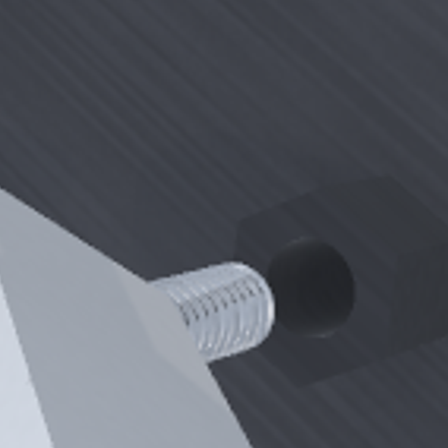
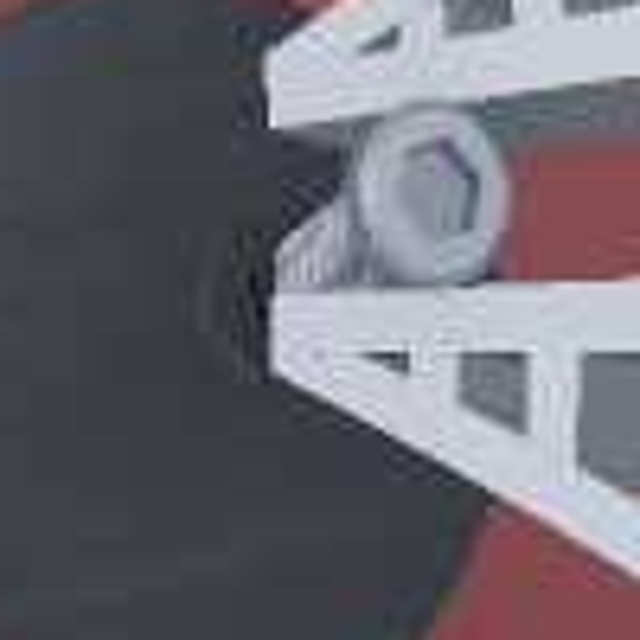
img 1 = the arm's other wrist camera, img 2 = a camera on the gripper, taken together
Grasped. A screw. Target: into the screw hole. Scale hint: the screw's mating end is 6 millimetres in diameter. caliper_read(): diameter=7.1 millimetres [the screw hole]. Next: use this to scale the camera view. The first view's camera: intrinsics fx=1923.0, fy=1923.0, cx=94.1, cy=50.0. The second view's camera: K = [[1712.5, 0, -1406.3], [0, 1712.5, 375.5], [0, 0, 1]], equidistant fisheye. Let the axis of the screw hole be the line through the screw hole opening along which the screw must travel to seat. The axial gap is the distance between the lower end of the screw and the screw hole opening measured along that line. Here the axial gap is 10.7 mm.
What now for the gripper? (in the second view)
It's lined up and straight, so guide it straight in.
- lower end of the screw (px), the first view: [237, 306]
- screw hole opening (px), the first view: [309, 288]
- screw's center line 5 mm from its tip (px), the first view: [199, 316]
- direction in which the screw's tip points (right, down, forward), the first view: [0.55, -0.02, 0.83]
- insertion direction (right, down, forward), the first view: [0.55, -0.02, 0.83]
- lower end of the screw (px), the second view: [308, 273]
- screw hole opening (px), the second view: [286, 288]
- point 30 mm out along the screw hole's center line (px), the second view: [356, 247]
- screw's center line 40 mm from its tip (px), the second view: [427, 198]
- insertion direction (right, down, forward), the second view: [0.73, 0.04, 0.68]
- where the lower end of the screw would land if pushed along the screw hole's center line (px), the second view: [286, 286]
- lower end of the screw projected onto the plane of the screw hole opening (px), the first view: [311, 286]
